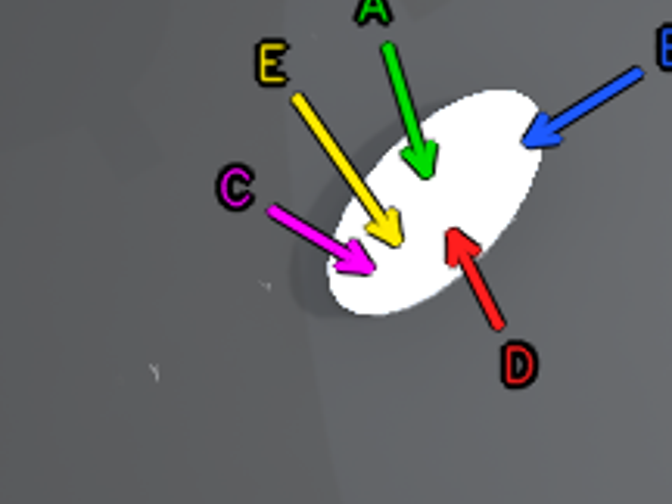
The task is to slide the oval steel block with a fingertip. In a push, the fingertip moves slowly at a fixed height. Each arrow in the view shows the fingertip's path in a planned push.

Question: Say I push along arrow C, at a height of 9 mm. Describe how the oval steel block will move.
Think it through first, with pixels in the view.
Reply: The push goes from [272, 210] to [367, 267].
In the view, it goes mostly right.
The center of mass is at [437, 204].
The push's line passes below the center of mass.
Pushing right, below the center of mass, turns it counterclockwise.
Answer: It slides, and turns counterclockwise by about 25° (seen from above).
